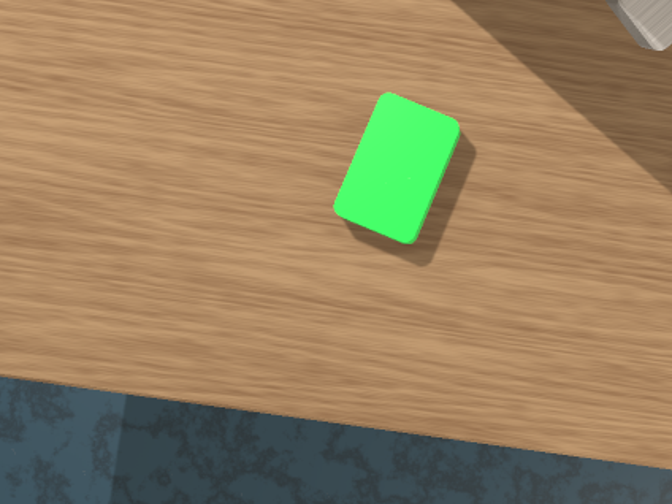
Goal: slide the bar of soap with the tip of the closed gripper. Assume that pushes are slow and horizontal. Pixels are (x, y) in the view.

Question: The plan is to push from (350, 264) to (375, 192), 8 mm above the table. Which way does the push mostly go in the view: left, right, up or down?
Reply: up

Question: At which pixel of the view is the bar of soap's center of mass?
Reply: (398, 169)

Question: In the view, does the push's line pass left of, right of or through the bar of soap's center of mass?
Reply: Left of it

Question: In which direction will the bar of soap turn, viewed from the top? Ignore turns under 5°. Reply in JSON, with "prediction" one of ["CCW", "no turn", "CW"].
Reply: {"prediction": "CW"}
